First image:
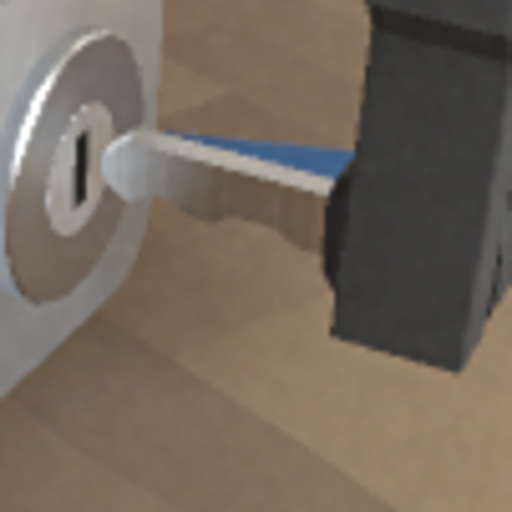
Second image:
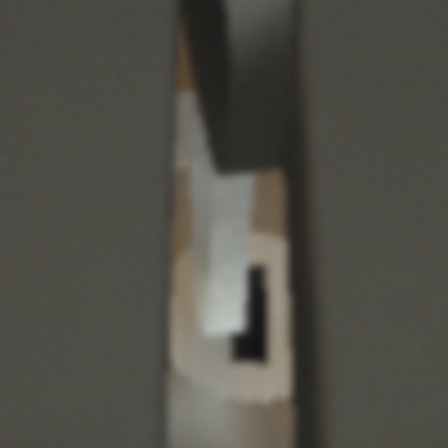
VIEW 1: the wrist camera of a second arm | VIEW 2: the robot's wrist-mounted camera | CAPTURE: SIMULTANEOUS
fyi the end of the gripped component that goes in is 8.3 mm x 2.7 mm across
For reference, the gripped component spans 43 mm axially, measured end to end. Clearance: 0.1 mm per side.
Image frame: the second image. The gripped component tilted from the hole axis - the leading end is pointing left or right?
right

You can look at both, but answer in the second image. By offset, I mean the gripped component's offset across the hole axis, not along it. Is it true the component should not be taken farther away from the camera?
No

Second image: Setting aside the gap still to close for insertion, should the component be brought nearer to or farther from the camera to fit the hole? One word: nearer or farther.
farther

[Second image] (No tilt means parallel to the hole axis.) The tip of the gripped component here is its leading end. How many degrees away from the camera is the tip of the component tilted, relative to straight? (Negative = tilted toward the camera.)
-2°

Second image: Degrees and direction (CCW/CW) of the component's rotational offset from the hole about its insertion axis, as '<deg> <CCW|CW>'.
10 CCW

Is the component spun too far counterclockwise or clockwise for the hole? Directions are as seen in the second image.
Counterclockwise

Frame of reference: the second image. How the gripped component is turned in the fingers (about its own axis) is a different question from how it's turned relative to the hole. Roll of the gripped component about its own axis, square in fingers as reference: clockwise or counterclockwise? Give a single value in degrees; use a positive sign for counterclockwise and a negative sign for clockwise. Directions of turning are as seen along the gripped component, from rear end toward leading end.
10

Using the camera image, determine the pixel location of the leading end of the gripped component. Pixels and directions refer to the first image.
[106, 158]

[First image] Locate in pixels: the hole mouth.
[80, 169]

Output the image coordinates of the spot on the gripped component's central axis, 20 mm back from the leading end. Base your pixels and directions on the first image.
[286, 208]

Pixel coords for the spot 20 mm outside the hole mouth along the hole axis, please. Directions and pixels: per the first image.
[258, 216]

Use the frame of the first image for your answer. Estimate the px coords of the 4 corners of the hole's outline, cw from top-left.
[75, 138], [88, 127], [85, 200], [72, 211]

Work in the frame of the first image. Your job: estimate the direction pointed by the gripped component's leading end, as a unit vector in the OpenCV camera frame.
[-0.94, -0.25, 0.21]

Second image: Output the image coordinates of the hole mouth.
[249, 312]

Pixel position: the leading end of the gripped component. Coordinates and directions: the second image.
[213, 306]

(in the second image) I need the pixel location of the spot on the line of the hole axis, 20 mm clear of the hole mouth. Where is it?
[278, 160]

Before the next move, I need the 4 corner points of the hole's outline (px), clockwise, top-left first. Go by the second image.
[230, 263], [267, 264], [269, 364], [230, 363]

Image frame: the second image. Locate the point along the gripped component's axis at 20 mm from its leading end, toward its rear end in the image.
[221, 140]

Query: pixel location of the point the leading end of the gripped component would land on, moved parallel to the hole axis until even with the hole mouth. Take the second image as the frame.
[212, 316]

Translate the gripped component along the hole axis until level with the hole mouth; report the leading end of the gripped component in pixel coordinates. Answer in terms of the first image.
[94, 155]
